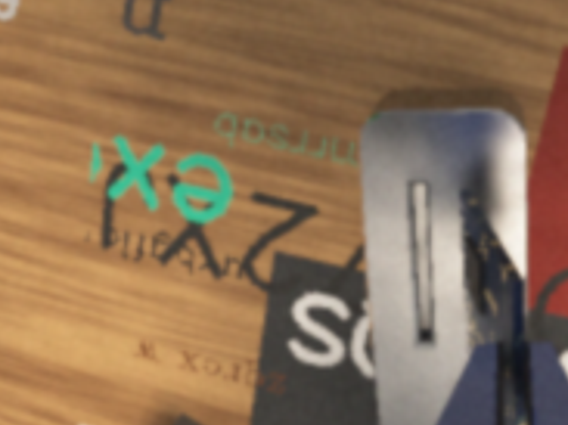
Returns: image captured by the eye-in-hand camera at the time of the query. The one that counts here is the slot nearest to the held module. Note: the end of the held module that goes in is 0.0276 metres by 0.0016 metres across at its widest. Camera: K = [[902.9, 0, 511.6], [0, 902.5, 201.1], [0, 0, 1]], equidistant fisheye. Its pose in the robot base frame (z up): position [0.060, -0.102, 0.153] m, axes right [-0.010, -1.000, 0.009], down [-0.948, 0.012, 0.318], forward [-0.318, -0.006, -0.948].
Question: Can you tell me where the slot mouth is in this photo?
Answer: [421, 268]

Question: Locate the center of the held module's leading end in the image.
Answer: [467, 271]

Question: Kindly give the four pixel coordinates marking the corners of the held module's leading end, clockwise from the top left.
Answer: [458, 189], [469, 188], [475, 348], [465, 349]

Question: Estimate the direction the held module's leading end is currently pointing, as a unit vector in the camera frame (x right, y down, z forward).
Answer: [-0.22, -0.30, 0.93]

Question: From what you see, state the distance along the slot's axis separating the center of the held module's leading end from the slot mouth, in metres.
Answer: 0.0031 m

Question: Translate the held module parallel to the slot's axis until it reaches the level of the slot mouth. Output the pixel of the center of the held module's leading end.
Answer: [467, 264]

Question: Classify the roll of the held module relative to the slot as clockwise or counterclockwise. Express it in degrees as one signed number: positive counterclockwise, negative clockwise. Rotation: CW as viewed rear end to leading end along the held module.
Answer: 0.8

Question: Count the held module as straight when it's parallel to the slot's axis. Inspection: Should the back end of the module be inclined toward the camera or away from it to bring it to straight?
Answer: The back end should be inclined 2.8° away from the camera.

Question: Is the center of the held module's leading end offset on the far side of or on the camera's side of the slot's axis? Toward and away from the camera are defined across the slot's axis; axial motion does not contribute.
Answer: camera's side

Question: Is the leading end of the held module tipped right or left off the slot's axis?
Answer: left

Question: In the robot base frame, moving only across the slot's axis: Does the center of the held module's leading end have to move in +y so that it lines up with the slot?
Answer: yes

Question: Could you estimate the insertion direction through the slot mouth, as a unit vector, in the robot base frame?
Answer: [0.00, 0.00, -1.00]

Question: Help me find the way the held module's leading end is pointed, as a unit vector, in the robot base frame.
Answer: [-0.01, 0.21, -0.98]
